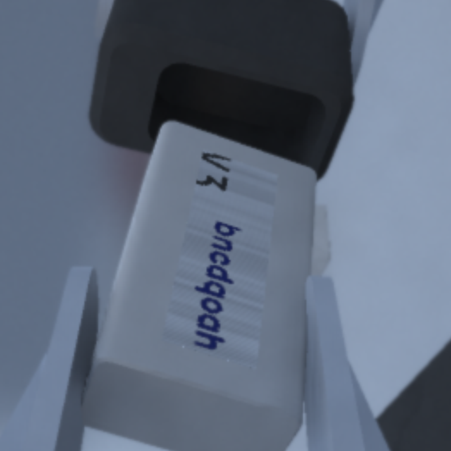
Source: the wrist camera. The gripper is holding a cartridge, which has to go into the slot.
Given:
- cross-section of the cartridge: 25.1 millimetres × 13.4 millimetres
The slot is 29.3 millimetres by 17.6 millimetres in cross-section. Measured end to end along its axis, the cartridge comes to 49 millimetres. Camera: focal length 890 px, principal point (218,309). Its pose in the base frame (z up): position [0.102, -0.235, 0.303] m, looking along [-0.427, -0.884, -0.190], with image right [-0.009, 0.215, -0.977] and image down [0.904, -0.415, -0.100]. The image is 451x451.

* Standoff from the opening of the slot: 19.4 mm
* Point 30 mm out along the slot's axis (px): (225,233)

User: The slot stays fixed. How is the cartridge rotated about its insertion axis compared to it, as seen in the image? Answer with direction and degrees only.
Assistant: clockwise 5 degrees

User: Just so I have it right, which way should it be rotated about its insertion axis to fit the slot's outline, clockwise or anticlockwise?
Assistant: Anticlockwise

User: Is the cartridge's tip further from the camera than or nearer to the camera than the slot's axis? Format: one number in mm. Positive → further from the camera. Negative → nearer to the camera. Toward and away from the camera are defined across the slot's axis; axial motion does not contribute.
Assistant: -2.6

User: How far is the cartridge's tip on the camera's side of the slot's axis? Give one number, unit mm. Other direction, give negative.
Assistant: +2.6

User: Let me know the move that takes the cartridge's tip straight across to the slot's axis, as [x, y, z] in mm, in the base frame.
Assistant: [0.9, -2.4, -0.5]

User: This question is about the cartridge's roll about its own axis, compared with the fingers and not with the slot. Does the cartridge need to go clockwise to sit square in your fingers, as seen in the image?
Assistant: No

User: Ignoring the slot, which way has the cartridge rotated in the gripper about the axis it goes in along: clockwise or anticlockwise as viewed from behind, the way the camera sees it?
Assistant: clockwise
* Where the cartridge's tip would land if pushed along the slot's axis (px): (236,109)

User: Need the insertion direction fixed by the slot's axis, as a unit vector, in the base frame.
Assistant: [-0.94, -0.32, -0.13]

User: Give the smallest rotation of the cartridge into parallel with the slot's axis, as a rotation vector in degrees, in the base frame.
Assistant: [-1, 3, 0]

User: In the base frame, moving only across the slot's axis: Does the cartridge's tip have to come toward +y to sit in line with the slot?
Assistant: No

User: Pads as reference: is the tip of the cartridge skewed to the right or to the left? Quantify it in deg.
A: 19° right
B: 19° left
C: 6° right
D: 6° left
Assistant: C
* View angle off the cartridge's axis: 36°
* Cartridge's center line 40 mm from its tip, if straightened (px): (211,370)
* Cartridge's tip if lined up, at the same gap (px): (229,190)
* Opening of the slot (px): (235,122)
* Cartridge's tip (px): (229,177)

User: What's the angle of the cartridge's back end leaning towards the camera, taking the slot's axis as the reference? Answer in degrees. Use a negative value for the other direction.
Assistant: 0
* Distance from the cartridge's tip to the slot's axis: 2.6 mm
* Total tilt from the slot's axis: 3°
